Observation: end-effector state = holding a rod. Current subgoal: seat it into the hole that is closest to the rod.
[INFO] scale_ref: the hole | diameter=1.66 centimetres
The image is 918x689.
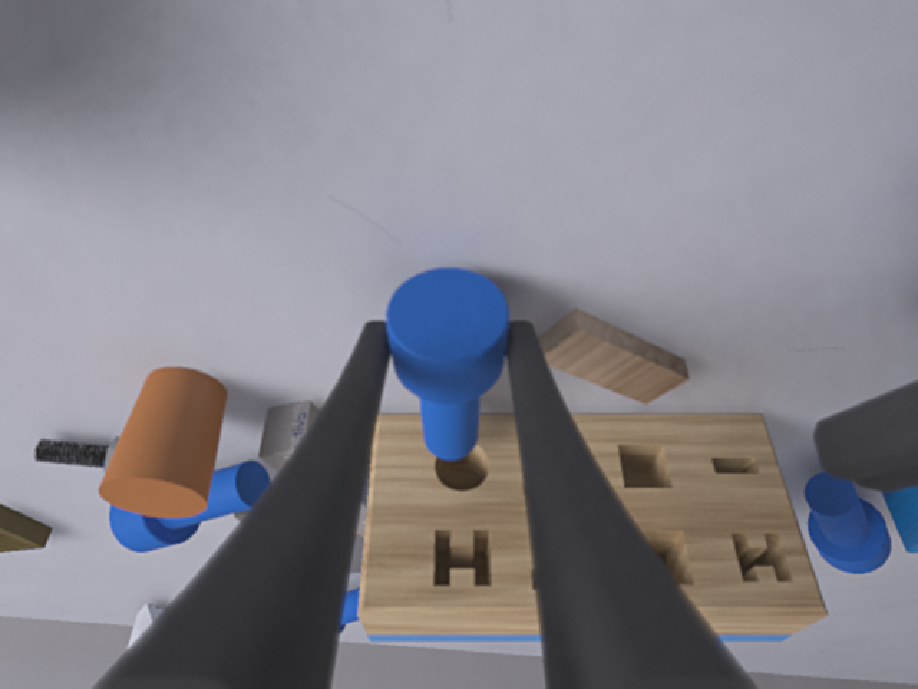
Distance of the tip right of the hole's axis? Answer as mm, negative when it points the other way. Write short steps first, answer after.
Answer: Tip at (450, 434), hole at (462, 465)
Gap along the axis ≈ 9.8 mm
Pushed straight in, it lands at (451, 450)
Its miss has a component of 10.7 px left
Scale that way ≈ 3.28 px/mm
Offset = 10.7 / 3.28 = 3.3 mm
So: -3.3

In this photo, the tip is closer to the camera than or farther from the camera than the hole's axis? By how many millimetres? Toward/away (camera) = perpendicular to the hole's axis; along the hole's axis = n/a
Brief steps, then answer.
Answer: Tip at (450, 434), hole at (462, 465)
Gap along the axis ≈ 9.8 mm
Pushed straight in, it lands at (451, 450)
Its miss has a component of 15.6 px farther from the camera
Scale that way ≈ 2.99 px/mm
Offset = 15.6 / 2.99 = 5.2 mm
So: Farther, 5.2 mm
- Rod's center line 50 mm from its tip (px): (448, 331)
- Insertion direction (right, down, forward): [0.00, 0.59, 0.81]
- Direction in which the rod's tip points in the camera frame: [0.00, 0.59, 0.81]
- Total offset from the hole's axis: 6.1 mm
